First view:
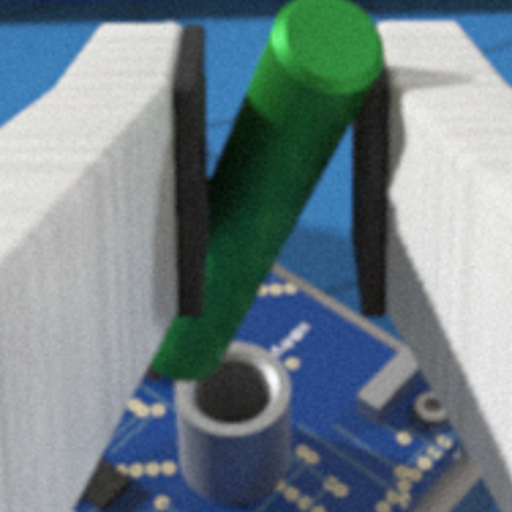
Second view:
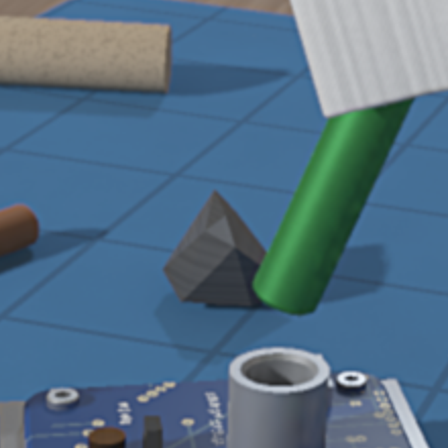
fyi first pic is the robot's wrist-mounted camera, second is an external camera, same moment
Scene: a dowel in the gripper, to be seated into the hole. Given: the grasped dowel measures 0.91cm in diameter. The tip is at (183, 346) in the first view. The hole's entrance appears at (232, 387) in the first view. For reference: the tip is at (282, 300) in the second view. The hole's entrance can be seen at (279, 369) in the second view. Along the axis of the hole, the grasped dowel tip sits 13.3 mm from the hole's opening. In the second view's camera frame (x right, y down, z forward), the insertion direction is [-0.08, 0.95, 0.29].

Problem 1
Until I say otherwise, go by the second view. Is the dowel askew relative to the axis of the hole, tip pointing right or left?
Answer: Left
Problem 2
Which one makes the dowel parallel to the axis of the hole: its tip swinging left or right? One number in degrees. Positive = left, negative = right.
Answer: -21
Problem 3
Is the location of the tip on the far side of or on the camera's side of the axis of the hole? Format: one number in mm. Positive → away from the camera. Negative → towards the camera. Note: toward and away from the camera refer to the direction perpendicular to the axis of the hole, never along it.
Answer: -7
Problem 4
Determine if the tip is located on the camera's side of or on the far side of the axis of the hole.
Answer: Camera's side
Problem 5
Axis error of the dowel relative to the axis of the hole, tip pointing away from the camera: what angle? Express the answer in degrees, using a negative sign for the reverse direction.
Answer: 0
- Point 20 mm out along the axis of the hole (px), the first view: (229, 275)
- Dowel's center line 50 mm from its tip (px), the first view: (291, 121)
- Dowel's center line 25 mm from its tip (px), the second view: (358, 136)
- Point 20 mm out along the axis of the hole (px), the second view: (284, 234)
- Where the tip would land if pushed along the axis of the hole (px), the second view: (279, 391)
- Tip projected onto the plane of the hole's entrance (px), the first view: (187, 418)
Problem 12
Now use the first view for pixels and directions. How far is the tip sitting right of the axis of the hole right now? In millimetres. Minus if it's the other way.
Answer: -5
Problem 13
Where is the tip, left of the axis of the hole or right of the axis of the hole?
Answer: Left
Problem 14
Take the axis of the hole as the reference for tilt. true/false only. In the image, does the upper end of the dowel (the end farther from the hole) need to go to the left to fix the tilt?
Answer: true
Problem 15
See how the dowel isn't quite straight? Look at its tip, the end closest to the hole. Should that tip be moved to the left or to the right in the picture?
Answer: Right
